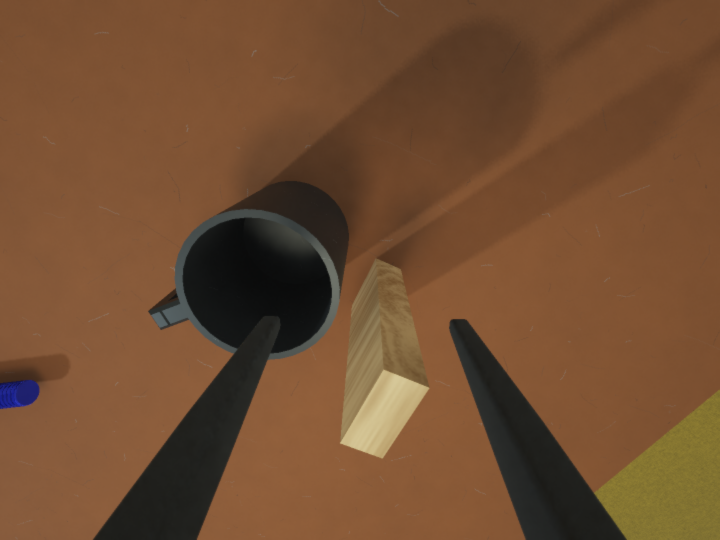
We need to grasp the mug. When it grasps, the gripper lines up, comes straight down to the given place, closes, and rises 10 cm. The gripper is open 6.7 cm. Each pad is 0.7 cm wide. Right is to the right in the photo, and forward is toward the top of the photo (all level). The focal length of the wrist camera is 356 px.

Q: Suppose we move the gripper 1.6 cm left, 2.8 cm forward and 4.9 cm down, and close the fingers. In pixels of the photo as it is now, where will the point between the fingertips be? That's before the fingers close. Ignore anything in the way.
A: (332, 223)

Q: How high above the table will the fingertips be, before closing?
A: 6.2 cm

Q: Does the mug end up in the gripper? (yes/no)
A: yes
